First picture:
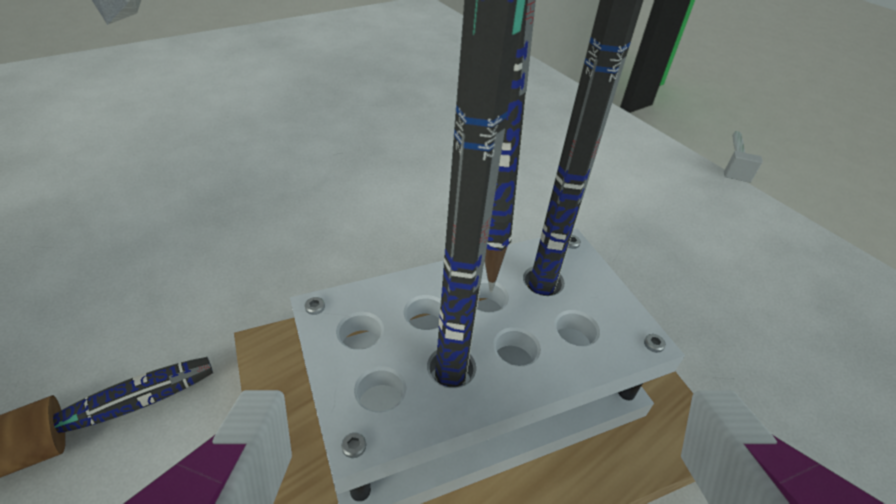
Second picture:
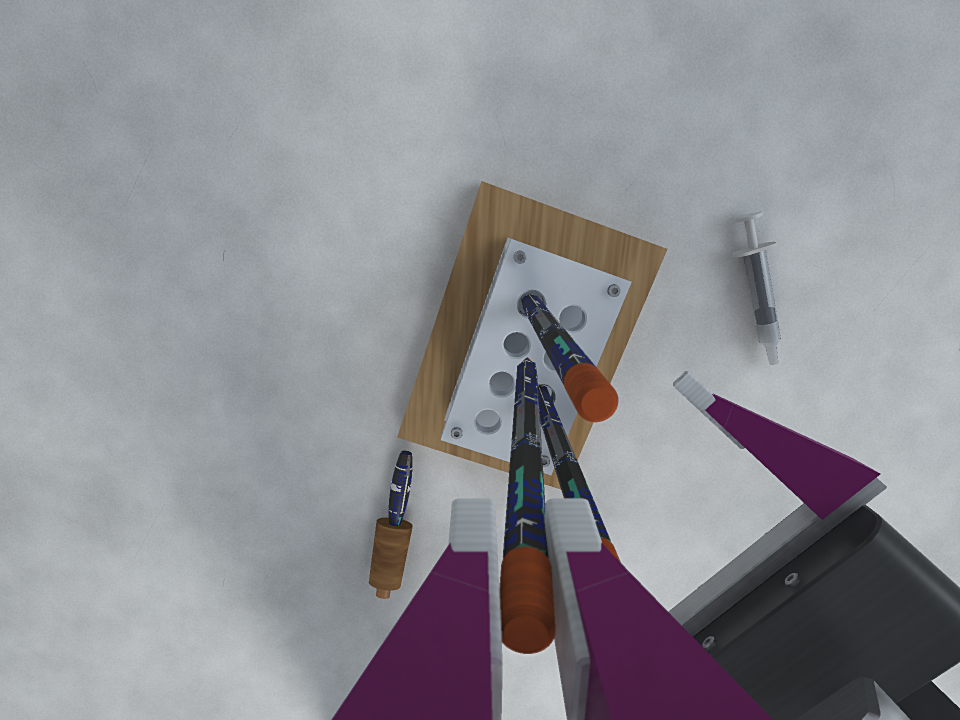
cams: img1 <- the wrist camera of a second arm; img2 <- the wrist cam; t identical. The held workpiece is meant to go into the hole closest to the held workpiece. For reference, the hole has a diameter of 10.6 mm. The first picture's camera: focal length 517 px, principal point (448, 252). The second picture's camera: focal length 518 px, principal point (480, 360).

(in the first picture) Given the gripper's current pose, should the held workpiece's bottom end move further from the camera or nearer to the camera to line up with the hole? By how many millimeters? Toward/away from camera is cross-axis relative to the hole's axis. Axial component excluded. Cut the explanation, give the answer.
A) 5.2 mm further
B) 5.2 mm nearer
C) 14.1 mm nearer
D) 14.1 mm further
A
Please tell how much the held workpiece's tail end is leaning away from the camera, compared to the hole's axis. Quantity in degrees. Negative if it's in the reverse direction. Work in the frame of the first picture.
3
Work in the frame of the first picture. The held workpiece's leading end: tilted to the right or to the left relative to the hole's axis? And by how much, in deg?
4 degrees right
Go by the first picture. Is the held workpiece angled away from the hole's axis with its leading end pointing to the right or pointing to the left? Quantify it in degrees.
4 degrees right
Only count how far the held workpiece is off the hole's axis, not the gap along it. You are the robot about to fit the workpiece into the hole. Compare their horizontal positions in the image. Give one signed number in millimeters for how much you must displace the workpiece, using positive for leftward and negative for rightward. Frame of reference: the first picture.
+0.8 mm
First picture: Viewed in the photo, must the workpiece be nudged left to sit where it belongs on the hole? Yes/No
Yes
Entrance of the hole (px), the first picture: (487, 295)
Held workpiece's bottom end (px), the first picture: (491, 291)
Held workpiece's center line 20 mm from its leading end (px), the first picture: (495, 229)
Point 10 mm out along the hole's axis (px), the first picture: (491, 270)
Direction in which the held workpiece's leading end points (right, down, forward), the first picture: [0.00, 0.76, 0.65]
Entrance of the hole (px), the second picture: (516, 345)
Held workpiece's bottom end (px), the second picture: (527, 358)
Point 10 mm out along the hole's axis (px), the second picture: (518, 350)
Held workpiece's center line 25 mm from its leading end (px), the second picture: (527, 375)
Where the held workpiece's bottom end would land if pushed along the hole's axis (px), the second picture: (525, 353)
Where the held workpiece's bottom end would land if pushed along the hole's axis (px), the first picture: (487, 310)
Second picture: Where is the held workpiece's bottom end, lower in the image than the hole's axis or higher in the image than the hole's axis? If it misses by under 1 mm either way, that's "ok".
Lower
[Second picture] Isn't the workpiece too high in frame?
No
